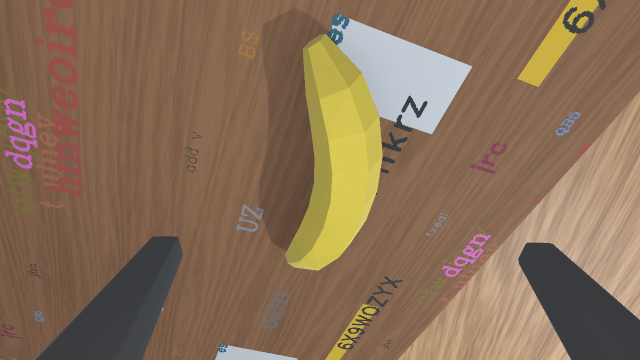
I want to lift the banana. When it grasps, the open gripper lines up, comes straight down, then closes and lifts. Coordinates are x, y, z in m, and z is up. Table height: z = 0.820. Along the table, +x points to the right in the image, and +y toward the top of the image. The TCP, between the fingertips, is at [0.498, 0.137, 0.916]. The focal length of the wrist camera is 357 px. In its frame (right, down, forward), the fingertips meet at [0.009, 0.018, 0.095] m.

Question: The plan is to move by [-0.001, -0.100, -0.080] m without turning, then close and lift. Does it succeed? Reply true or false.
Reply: false

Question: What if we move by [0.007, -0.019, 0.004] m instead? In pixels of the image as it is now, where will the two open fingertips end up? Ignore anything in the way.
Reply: [216, 303] and [529, 308]

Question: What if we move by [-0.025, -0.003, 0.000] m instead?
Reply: [92, 254] and [427, 260]

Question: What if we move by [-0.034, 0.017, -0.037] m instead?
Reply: [102, 125] and [382, 130]

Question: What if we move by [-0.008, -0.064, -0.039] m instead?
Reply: [221, 284] and [419, 287]
